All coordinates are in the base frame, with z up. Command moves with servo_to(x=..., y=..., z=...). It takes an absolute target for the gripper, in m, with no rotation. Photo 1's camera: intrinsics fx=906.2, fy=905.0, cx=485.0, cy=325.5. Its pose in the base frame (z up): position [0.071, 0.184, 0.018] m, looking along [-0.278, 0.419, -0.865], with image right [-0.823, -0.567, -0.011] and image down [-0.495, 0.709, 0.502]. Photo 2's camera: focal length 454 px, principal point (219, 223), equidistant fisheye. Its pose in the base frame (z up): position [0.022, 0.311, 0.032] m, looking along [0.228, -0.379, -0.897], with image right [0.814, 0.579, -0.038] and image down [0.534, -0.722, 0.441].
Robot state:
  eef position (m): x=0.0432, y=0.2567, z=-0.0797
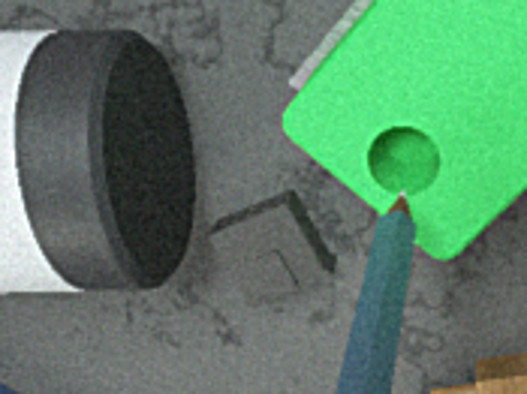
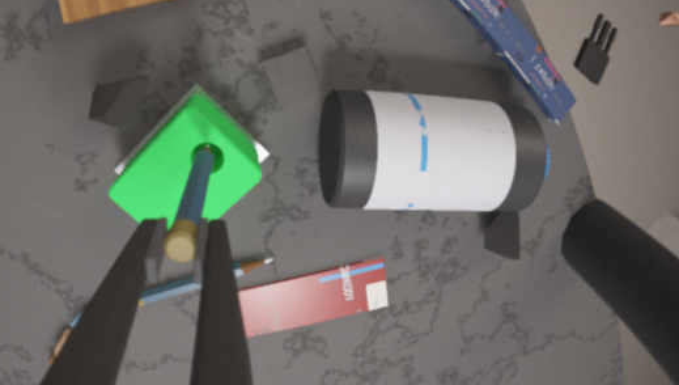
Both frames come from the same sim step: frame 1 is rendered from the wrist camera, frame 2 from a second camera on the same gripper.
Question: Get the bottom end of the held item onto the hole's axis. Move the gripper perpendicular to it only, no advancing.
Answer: servo_to(x=0.0467, y=0.2513, z=-0.0797)
